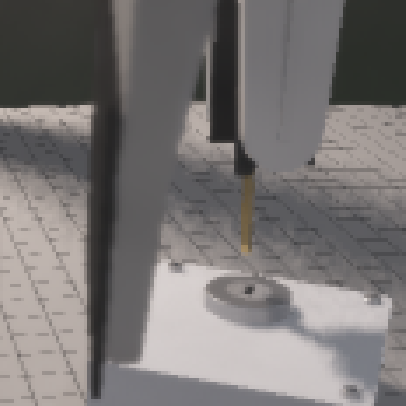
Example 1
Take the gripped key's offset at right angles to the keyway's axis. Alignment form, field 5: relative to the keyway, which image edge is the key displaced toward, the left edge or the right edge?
Left edge
